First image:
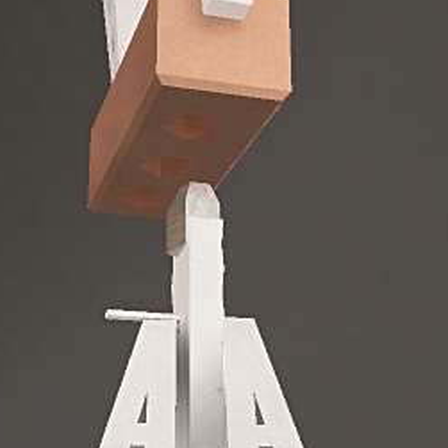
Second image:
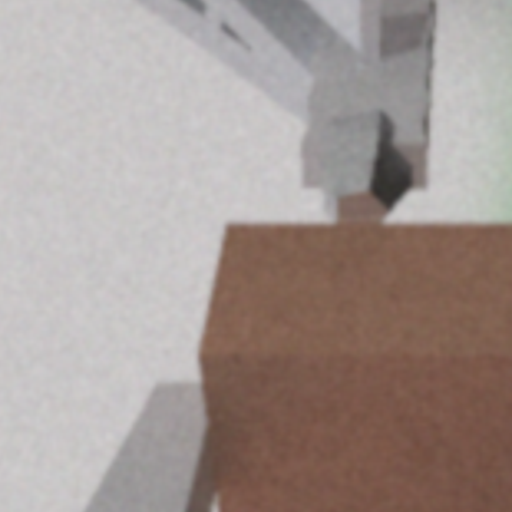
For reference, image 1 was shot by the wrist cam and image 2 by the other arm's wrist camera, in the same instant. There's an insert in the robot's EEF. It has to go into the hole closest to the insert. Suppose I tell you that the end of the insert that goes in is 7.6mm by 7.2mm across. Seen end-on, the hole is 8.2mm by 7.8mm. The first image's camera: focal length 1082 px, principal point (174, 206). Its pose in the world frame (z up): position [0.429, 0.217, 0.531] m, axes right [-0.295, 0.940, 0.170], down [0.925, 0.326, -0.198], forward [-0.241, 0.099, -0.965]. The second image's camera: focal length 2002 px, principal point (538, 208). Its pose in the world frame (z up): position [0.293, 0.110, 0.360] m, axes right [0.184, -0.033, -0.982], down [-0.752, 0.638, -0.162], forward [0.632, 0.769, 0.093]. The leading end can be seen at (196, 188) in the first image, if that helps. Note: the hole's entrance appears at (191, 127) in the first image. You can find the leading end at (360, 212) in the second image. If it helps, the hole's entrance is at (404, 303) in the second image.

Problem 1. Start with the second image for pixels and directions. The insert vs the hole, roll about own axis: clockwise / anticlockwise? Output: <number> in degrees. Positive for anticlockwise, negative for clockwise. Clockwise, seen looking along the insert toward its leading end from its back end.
1

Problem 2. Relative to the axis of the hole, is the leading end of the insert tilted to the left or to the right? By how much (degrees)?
1° right
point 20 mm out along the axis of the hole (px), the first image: (191, 258)
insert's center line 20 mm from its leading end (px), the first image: (197, 328)
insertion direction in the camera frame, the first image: [0.01, -0.93, 0.37]
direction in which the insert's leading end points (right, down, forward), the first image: [0.00, -0.92, 0.38]
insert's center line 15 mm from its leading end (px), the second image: (369, 110)
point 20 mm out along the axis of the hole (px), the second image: (417, 154)
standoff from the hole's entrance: 11.2 mm
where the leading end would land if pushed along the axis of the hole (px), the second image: (349, 299)
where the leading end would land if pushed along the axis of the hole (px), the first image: (196, 114)
